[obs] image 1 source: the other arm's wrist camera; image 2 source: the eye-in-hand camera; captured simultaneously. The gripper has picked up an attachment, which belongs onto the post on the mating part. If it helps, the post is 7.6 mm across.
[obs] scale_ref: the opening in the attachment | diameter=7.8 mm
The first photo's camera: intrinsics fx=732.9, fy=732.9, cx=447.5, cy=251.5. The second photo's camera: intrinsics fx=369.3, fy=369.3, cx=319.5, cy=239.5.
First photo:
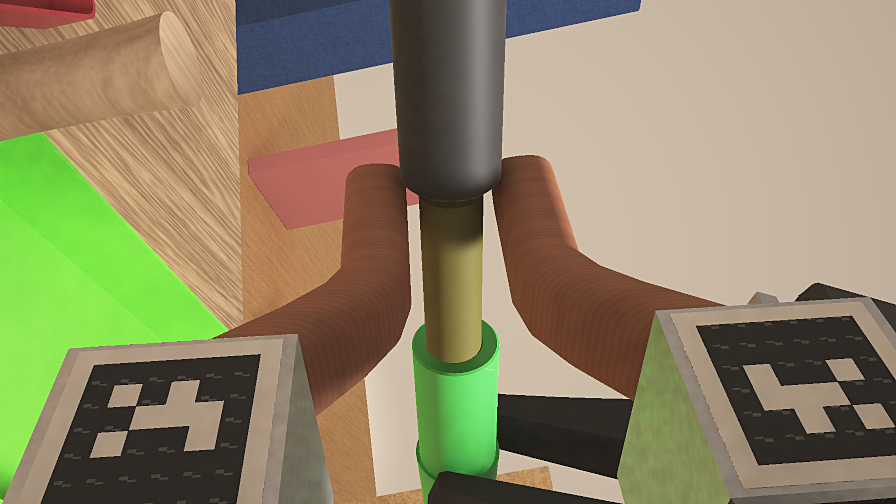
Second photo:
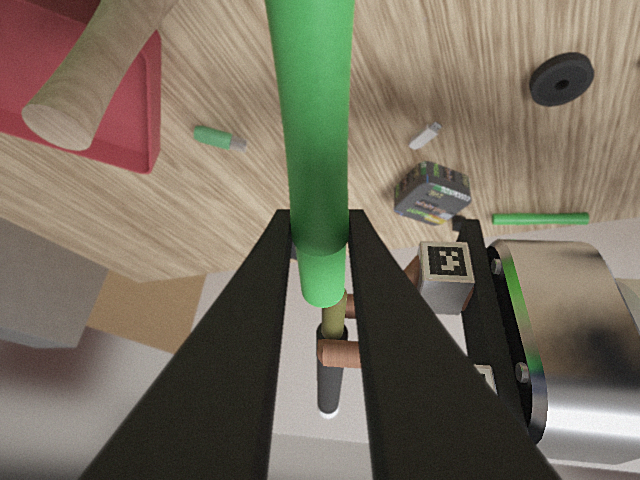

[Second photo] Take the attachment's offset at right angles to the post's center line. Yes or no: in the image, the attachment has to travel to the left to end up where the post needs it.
No
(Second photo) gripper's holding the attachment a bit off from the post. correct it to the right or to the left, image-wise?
to the right
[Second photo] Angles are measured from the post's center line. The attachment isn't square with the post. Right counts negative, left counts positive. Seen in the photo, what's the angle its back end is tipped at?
2°
